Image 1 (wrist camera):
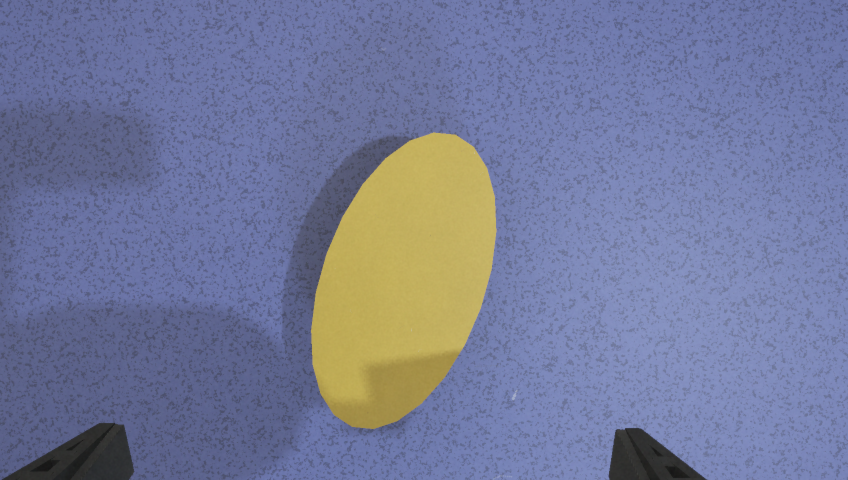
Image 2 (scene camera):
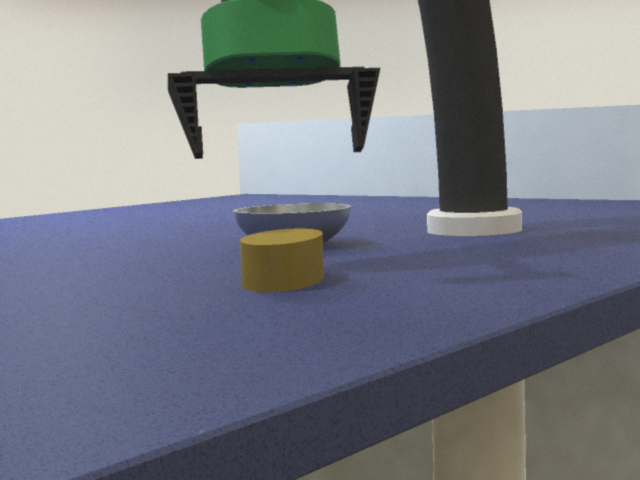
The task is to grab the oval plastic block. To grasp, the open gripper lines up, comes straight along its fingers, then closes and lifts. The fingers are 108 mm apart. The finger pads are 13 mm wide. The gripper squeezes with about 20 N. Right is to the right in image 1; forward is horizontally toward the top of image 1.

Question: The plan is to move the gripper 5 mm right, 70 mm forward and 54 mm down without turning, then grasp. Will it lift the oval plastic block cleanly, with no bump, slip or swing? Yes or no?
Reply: No

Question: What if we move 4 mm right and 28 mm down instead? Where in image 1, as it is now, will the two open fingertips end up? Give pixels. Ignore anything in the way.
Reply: [197, 409] and [591, 413]
